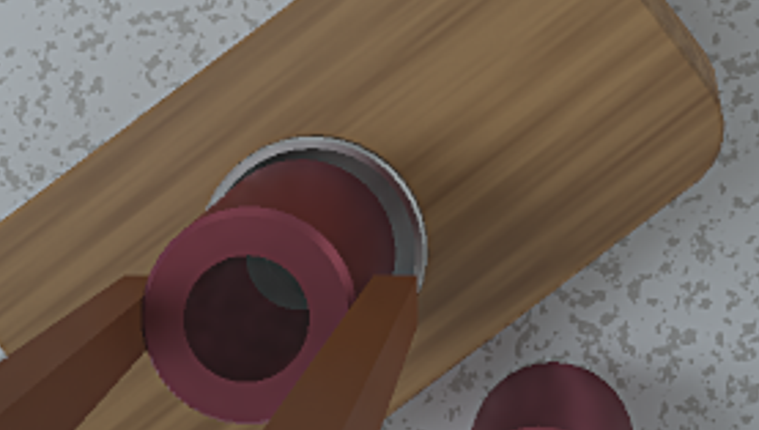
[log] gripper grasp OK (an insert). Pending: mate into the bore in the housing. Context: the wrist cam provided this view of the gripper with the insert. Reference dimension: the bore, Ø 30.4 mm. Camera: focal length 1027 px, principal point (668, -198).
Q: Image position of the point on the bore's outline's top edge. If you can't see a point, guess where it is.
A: (311, 148)
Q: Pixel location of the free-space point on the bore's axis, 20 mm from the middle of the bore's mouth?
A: (255, 320)
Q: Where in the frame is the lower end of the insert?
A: (300, 254)
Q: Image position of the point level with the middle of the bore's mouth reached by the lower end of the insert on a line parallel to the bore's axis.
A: (303, 251)
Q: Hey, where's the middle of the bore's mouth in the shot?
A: (310, 253)
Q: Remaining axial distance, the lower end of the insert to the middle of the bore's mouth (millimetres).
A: 1.1 mm
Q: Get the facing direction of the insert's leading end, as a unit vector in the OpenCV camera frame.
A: [0.00, 0.02, 1.00]
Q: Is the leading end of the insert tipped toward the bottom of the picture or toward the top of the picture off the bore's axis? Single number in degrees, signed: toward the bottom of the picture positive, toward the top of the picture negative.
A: 0
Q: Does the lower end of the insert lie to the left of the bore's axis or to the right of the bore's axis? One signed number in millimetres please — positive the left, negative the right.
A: 1.1
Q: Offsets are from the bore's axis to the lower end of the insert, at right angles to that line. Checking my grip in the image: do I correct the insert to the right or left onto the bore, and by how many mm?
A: Right, 1.1 mm
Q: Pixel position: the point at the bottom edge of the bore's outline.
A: (310, 358)
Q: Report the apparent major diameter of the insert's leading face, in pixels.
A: 191 px
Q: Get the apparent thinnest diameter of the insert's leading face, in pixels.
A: 188 px
